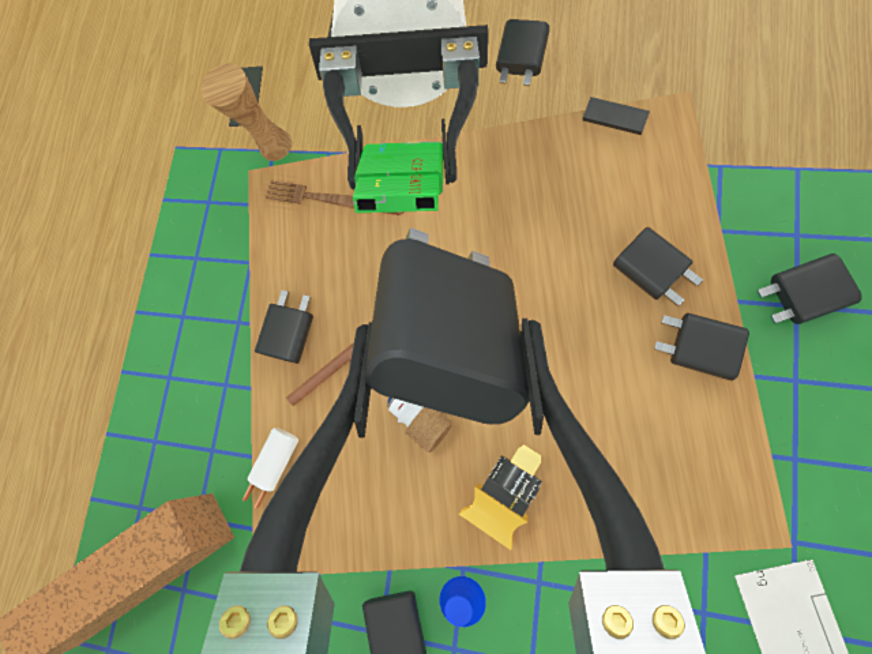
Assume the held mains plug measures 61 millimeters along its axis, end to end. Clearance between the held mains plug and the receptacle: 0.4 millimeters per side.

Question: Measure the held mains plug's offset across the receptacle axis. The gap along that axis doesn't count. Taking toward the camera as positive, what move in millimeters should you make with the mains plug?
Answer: -2.8 mm
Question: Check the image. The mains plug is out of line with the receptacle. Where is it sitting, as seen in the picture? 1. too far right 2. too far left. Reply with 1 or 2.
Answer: 1
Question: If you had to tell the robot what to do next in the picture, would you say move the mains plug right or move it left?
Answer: I'd say move it left.
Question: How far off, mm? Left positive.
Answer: -19.6 mm
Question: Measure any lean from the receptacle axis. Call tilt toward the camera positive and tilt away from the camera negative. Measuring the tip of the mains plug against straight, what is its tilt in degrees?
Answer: +4°
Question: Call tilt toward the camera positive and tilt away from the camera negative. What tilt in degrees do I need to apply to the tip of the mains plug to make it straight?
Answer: -4°
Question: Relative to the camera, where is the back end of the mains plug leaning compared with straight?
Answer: Away from the camera
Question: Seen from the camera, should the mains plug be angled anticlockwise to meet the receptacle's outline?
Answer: Yes
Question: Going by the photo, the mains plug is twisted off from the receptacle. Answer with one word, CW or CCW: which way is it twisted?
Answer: CW
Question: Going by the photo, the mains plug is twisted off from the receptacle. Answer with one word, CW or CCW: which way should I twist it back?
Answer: CCW
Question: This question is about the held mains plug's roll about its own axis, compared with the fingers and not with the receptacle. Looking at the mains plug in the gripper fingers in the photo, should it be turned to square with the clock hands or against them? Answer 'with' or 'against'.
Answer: against
